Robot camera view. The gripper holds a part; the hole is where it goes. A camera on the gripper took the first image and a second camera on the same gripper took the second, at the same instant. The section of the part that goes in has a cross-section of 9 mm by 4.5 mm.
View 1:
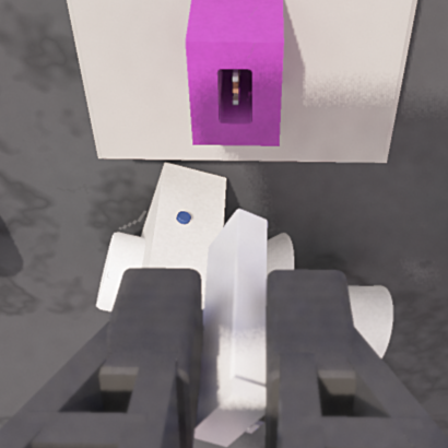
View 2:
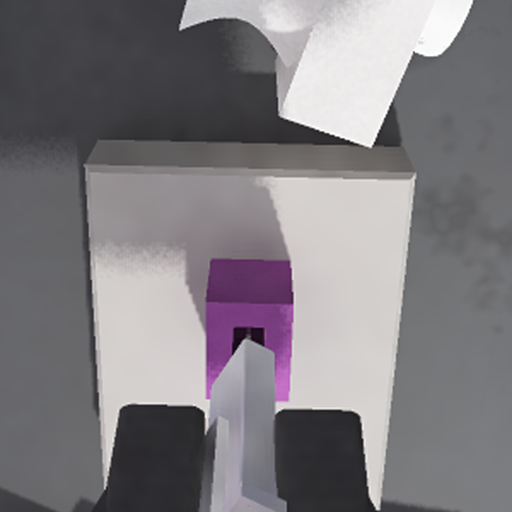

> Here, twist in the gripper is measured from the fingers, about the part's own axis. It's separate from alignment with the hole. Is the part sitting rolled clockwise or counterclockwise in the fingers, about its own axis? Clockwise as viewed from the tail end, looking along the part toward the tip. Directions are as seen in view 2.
Clockwise
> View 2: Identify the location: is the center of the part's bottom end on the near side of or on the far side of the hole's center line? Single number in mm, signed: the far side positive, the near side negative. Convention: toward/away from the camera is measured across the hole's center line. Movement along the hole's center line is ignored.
-9.5
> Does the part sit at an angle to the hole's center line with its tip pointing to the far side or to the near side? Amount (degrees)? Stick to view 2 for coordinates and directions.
0.0 deg
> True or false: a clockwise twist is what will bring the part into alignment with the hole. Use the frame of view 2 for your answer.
False
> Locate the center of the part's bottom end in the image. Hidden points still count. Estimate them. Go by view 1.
(237, 233)
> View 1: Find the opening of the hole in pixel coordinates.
(235, 97)
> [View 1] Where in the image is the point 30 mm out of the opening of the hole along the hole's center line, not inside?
(226, 253)
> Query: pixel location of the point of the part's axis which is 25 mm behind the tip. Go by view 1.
(230, 395)
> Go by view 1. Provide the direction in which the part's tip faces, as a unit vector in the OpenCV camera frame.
[0.02, -0.74, 0.68]
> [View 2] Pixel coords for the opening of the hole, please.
(248, 353)
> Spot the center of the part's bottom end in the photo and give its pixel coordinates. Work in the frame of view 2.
(242, 369)
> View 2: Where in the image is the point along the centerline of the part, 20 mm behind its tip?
(238, 480)
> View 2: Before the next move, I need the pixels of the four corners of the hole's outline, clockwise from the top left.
(232, 326), (265, 327), (263, 379), (231, 378)
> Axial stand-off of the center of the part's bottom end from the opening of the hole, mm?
17.7 mm
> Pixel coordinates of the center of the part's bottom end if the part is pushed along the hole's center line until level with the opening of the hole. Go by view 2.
(245, 299)
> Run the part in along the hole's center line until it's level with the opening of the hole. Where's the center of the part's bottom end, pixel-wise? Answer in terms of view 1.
(240, 149)
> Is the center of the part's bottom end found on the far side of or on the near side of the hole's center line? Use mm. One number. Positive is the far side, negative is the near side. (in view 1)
9.5
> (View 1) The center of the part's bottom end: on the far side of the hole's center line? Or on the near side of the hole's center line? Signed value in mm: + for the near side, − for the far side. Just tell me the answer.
-9.5
